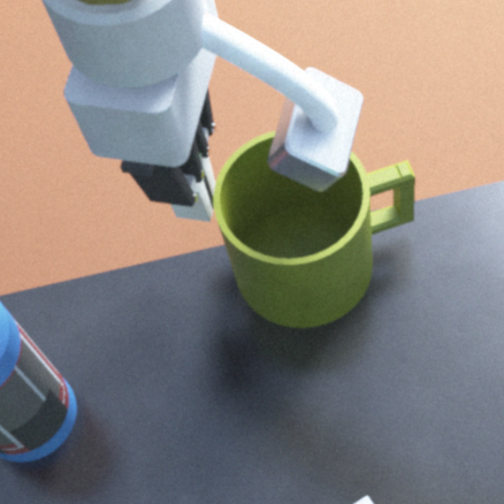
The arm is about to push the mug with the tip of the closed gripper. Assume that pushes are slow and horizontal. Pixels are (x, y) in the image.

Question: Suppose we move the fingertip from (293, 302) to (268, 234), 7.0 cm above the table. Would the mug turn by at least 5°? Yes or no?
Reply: Yes

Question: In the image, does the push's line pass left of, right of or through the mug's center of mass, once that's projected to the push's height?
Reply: Left of it

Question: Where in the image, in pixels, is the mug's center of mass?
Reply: (308, 234)
